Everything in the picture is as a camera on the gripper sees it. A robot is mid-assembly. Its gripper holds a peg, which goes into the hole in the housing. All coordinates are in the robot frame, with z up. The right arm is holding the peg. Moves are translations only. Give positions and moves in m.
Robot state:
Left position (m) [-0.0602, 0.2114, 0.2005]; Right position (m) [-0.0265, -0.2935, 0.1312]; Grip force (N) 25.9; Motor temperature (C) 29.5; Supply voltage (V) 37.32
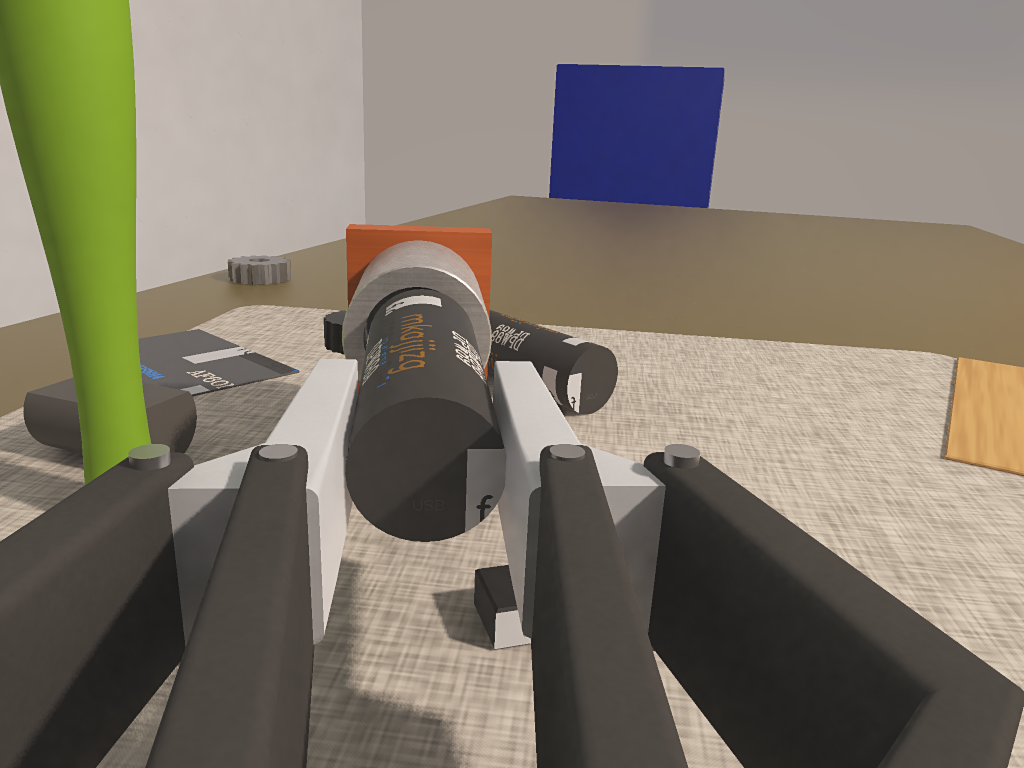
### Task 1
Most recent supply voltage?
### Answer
37.32 V
